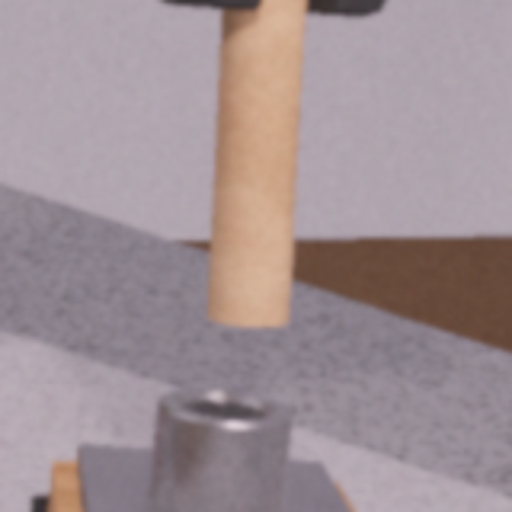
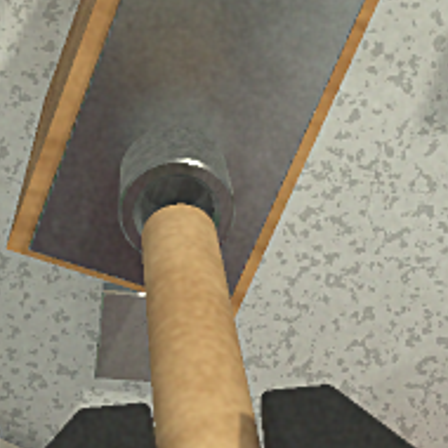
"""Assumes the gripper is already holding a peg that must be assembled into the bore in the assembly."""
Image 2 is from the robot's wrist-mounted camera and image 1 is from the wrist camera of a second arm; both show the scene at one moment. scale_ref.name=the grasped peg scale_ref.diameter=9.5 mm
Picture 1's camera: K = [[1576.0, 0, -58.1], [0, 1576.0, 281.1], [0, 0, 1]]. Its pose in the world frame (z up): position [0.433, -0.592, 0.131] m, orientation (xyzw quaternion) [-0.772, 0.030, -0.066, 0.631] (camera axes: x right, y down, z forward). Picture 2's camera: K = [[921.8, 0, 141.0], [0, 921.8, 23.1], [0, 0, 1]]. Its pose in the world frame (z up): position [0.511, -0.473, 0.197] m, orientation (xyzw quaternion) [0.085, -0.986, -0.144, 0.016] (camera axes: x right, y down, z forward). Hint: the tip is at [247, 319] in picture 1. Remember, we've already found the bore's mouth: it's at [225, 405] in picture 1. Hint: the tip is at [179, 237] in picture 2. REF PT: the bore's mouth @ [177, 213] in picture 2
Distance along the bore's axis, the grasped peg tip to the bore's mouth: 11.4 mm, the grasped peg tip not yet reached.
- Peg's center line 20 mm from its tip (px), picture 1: [256, 150]
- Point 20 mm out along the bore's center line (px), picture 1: [241, 243]
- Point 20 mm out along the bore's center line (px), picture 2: [184, 295]
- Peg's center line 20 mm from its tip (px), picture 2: [193, 341]
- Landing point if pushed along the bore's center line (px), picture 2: [175, 195]
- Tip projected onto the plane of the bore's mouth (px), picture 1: [238, 411]

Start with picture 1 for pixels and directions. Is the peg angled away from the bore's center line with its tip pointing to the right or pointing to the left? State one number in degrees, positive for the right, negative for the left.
3

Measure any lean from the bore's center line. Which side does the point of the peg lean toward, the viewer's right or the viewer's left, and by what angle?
The viewer's right, 3°

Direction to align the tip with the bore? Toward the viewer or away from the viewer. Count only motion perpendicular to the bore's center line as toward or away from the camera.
Away

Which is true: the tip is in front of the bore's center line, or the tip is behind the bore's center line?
In front

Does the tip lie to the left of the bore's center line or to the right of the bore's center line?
Right

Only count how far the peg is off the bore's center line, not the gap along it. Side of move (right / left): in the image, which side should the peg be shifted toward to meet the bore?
Left

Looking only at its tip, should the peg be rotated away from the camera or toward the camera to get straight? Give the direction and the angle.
Away from the camera, 2°

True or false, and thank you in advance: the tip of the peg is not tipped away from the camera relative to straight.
True
